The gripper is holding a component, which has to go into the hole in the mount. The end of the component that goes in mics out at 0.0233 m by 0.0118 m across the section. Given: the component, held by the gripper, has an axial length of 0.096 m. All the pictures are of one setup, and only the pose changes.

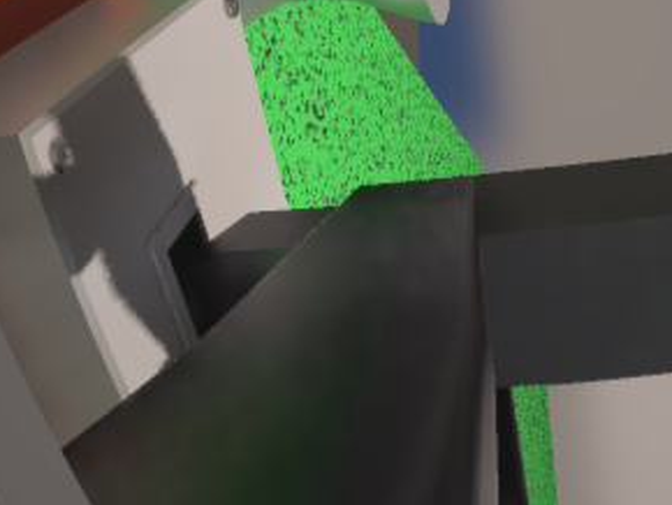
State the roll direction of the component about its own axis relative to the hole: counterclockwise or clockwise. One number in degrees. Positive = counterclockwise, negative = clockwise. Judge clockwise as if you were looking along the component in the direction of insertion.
0.0

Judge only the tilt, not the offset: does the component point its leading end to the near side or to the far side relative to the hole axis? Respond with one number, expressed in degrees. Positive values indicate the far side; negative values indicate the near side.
0.0

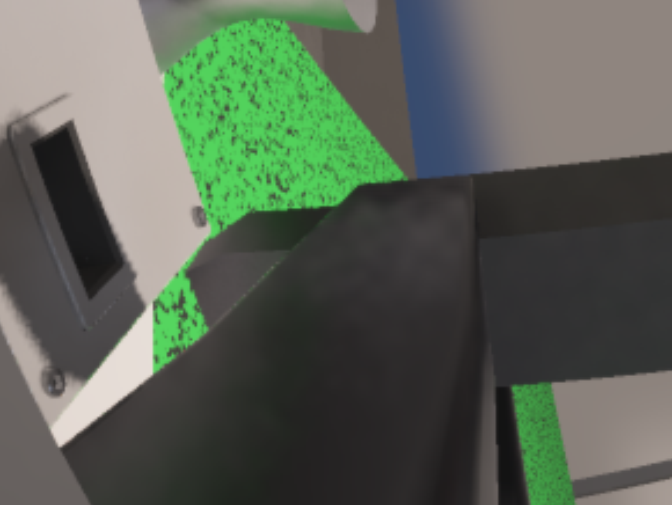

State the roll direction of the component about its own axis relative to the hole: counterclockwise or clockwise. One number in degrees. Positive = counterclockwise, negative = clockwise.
9.0

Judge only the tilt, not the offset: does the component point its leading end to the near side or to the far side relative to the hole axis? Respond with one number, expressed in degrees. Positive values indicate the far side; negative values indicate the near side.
0.8

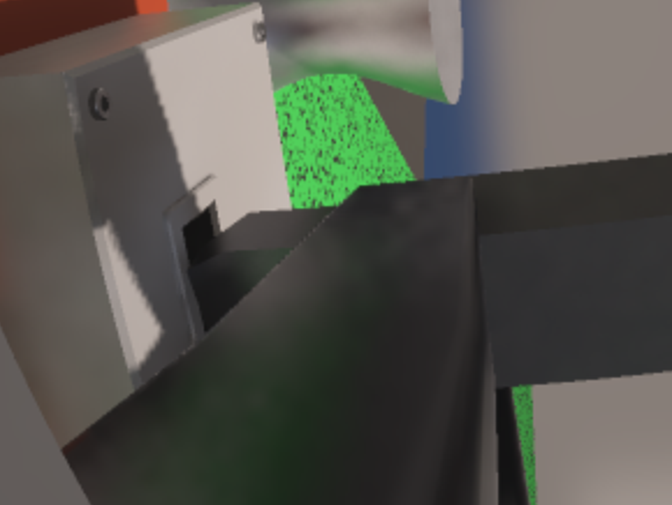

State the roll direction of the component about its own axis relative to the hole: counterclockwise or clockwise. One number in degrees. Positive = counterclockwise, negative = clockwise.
9.7

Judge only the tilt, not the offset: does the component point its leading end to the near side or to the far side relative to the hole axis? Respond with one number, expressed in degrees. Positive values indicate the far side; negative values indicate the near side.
0.9

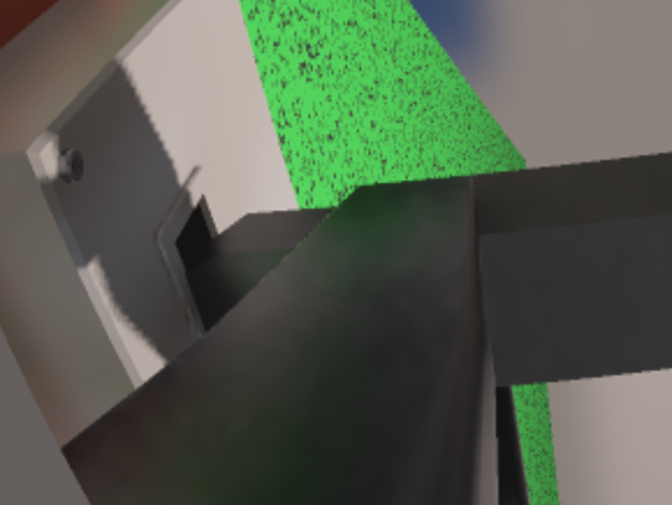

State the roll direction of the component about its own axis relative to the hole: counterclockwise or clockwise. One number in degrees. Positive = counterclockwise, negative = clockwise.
-5.3

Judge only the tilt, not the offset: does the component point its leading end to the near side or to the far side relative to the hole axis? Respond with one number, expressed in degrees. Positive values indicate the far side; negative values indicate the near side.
-1.8
